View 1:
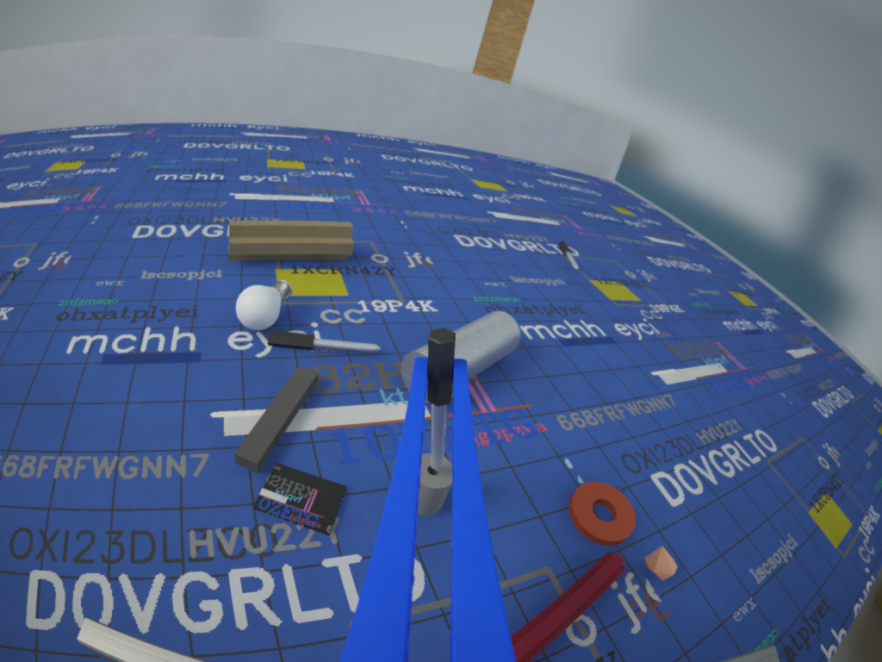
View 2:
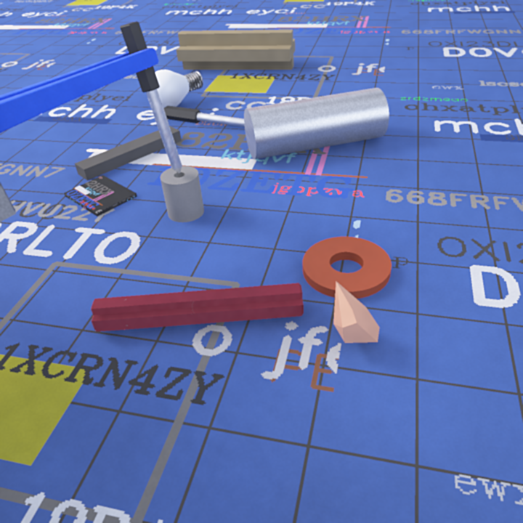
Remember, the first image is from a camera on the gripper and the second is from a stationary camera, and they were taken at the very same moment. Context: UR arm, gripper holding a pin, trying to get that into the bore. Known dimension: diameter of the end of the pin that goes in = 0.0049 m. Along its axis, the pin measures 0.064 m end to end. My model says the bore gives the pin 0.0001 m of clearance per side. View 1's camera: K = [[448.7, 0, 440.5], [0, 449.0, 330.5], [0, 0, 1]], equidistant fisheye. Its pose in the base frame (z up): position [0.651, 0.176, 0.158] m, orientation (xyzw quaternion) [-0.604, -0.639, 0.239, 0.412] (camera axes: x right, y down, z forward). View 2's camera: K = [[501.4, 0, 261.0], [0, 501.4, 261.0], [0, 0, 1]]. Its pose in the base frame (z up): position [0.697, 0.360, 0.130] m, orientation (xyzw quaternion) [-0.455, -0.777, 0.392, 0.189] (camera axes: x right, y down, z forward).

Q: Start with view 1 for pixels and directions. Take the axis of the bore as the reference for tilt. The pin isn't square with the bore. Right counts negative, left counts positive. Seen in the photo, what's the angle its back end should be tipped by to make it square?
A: -12°
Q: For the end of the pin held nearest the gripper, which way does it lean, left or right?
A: left
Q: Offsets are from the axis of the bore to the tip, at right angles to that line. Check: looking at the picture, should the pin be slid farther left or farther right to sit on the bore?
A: Farther left
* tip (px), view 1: (436, 469)
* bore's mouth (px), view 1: (433, 470)
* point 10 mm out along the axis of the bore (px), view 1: (439, 454)
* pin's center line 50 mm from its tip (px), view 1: (440, 370)
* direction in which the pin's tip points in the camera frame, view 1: [-0.03, 0.83, 0.56]
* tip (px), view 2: (179, 172)
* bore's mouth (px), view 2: (179, 174)
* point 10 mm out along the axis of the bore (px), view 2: (175, 155)
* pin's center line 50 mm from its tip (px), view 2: (141, 59)
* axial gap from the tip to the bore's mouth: 2 mm
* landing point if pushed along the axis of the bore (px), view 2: (179, 176)
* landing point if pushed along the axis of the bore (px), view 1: (435, 472)
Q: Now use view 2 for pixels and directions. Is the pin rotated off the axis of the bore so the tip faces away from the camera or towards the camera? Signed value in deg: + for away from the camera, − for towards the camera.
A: -9
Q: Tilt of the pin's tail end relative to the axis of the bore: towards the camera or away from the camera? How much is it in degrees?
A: away, 9°
